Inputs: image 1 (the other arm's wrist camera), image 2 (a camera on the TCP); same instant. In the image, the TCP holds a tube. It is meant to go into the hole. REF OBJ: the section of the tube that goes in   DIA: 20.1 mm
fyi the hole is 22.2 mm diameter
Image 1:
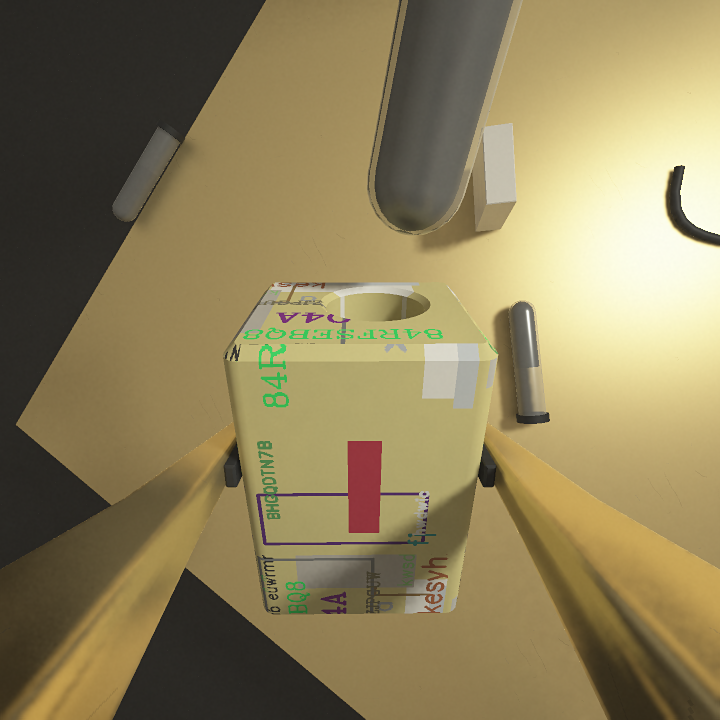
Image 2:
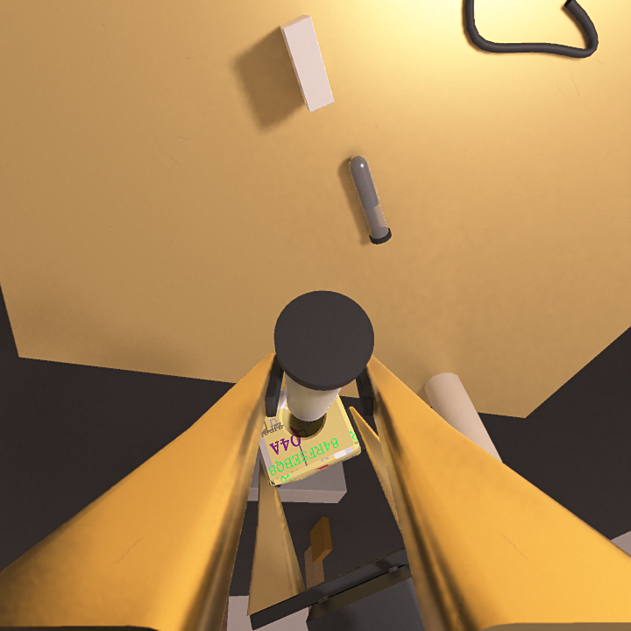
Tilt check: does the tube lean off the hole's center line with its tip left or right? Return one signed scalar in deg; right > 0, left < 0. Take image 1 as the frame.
-11.0

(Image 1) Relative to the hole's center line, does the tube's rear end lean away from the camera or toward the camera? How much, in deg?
Toward, 3.1°

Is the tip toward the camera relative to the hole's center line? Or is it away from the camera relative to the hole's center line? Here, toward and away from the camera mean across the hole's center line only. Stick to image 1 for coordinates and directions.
Away
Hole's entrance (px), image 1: (375, 301)
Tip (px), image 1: (404, 232)
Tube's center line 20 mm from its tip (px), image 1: (429, 127)
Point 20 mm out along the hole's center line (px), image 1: (376, 207)
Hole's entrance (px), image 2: (302, 415)
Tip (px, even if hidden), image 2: (307, 402)
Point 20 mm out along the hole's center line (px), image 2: (295, 409)
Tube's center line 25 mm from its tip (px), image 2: (310, 392)
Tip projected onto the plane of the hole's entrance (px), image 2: (312, 406)
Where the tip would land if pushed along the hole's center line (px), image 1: (401, 299)

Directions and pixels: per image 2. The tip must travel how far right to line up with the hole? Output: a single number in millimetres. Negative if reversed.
-4.9
